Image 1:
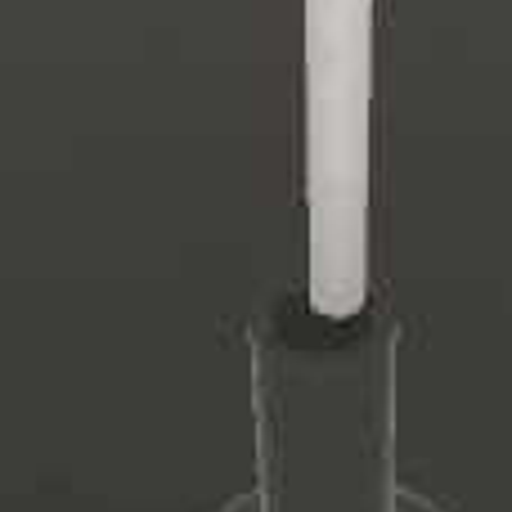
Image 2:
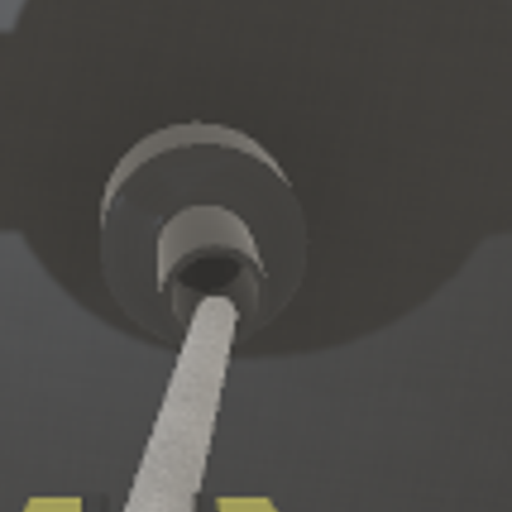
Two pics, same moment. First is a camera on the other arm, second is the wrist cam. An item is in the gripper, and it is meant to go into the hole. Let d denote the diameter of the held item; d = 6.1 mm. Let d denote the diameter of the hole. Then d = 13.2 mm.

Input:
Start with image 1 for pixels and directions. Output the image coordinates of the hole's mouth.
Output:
[322, 319]
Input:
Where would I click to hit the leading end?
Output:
[337, 298]
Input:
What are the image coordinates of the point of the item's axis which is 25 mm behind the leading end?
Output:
[338, 85]
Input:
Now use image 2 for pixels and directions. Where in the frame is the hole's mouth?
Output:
[215, 298]
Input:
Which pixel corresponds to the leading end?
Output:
[216, 315]
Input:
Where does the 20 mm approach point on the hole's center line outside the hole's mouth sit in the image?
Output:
[223, 334]
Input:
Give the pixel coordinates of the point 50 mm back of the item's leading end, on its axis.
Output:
[194, 393]
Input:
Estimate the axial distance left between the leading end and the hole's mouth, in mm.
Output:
1.6 mm
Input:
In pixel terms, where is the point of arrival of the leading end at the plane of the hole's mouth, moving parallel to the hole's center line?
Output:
[215, 312]
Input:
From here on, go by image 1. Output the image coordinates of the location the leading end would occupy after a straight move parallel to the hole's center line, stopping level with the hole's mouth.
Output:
[337, 311]
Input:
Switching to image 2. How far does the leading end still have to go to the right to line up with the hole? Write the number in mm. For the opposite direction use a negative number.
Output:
+0.5
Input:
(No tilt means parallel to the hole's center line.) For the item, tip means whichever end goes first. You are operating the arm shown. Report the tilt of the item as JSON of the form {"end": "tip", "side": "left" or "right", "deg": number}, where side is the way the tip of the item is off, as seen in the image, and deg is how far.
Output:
{"end": "tip", "side": "right", "deg": 5.1}
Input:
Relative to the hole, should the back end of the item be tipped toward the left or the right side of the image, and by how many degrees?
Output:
Toward the right side, 5.1 degrees
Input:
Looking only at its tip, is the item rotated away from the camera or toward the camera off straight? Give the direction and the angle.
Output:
Away from the camera, 5.9°
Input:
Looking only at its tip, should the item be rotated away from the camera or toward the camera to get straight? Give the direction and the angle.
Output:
Toward the camera, 5.9°
